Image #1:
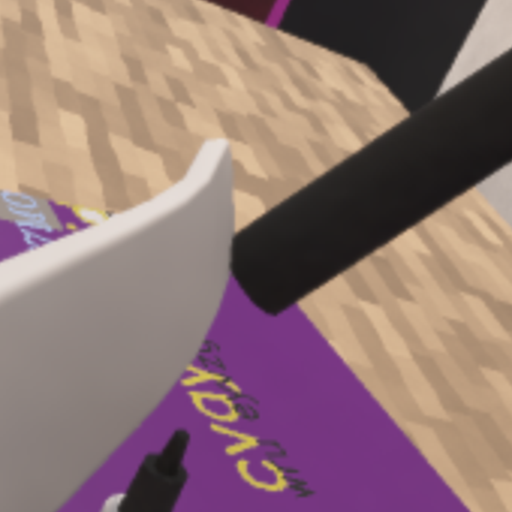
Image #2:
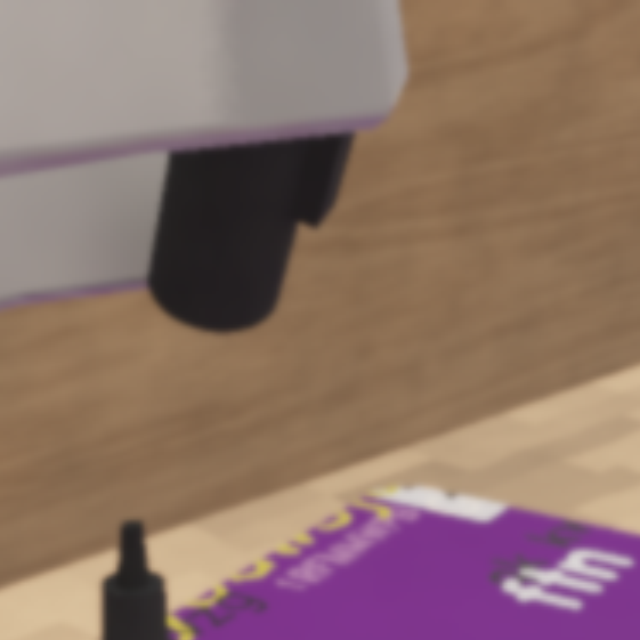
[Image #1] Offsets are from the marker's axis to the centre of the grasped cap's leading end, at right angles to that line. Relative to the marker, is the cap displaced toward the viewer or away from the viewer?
Away from the viewer

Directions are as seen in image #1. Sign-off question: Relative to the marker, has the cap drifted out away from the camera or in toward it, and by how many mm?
Out away from the camera, 8 mm

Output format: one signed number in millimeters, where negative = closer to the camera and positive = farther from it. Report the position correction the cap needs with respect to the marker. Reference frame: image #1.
-8

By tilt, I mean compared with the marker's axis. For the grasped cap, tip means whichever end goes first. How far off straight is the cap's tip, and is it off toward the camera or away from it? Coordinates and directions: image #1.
2°, toward the camera

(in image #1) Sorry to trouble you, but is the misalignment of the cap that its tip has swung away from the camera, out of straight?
No

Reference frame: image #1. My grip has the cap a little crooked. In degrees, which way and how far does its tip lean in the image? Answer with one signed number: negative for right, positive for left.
28°

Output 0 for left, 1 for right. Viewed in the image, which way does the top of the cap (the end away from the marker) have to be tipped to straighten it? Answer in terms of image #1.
0
